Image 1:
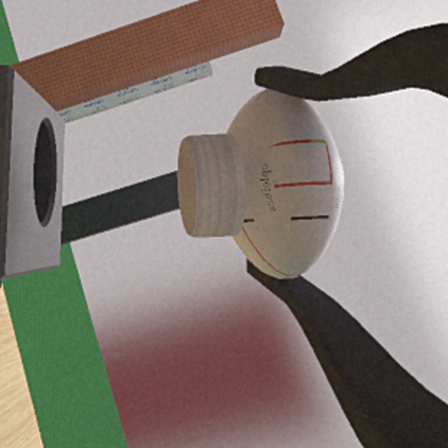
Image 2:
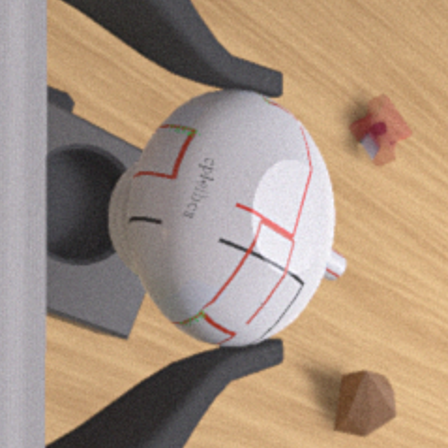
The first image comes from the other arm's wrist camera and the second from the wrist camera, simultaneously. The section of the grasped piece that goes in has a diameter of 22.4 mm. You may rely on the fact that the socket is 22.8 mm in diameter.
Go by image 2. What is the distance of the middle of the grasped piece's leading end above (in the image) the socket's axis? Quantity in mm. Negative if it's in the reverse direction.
-3
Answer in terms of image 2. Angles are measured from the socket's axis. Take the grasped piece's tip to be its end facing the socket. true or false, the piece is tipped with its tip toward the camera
true
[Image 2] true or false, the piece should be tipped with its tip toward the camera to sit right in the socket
false
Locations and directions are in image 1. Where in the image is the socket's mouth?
(46, 172)
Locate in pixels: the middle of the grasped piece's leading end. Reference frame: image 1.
(186, 186)
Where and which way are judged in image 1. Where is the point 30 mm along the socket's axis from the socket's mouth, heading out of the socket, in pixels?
(181, 174)
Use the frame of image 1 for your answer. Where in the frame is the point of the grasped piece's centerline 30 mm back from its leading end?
(322, 180)
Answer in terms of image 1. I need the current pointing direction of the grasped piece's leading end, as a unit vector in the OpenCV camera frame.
[-1.00, 0.04, -0.03]
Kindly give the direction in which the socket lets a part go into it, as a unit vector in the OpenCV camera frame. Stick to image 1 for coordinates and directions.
[-0.99, -0.01, 0.17]
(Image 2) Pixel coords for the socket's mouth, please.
(82, 204)
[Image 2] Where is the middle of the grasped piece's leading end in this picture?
(158, 217)
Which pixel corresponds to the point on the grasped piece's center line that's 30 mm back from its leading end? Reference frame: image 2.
(287, 217)
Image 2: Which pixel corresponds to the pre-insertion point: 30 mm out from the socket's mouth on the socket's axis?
(155, 202)
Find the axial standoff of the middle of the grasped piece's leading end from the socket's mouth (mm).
31 mm
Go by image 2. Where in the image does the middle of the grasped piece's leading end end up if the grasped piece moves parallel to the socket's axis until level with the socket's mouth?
(82, 218)
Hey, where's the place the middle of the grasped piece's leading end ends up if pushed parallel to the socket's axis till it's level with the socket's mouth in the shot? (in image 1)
(46, 183)
